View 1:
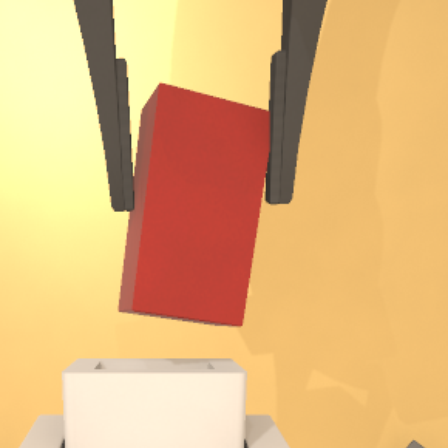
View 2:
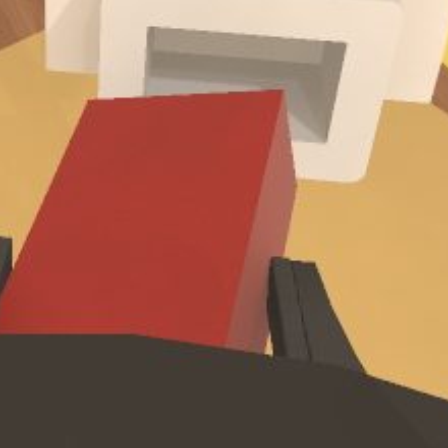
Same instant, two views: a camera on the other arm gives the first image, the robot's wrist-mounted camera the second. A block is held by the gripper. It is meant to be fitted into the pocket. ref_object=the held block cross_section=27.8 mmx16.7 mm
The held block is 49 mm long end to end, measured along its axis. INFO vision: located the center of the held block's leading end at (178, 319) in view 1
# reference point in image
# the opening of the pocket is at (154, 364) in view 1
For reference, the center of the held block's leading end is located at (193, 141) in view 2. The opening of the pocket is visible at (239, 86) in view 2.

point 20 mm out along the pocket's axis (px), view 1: (154, 282)
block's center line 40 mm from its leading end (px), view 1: (201, 150)
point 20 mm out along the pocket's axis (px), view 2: (236, 164)
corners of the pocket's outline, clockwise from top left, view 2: (147, 26), (347, 42), (326, 144), (140, 127)
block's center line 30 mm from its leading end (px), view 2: (147, 287)
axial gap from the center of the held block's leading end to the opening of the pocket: 11.1 mm
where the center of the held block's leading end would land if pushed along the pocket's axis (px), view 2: (197, 100)
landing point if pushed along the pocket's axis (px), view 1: (177, 363)
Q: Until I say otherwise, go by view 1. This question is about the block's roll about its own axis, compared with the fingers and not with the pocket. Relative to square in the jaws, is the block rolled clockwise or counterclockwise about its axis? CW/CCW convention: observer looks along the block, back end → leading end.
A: counterclockwise
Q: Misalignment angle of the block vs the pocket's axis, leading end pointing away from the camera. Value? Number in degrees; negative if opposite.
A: -4
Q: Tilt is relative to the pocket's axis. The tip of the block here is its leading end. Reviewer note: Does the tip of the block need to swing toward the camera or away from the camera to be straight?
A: The tip needs to swing 4° away from the camera.
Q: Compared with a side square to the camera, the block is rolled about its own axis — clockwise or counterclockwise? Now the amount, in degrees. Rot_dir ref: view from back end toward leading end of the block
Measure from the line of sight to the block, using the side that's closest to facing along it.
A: counterclockwise, 17°
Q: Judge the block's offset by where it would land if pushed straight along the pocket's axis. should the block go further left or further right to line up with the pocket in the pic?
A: further left
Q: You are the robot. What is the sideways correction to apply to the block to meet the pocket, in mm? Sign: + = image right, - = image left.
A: -5.9 mm
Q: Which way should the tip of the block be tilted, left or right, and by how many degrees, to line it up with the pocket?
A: Right, 7 degrees
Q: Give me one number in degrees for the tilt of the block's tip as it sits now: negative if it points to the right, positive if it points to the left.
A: +7°
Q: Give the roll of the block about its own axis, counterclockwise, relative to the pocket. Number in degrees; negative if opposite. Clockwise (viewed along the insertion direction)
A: 15
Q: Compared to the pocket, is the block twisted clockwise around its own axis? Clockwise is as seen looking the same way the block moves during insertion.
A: no
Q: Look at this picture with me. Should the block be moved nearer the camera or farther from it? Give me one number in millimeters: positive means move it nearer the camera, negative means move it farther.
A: +3.1 mm
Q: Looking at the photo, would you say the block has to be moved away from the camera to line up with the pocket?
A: No
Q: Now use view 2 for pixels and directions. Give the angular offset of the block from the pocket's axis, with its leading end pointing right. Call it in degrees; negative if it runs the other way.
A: 8
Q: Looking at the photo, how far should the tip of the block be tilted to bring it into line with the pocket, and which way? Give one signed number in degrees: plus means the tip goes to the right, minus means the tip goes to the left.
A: -8°
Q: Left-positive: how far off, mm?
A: 6.1 mm
